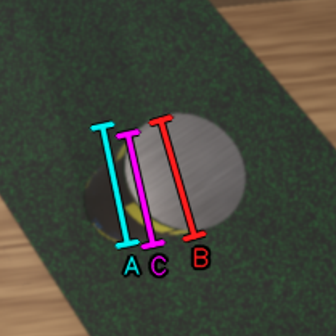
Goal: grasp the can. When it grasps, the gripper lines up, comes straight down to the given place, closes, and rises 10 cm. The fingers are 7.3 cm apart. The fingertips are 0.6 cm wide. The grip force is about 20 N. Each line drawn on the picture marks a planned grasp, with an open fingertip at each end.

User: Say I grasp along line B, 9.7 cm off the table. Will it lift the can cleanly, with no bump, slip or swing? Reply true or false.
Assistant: true
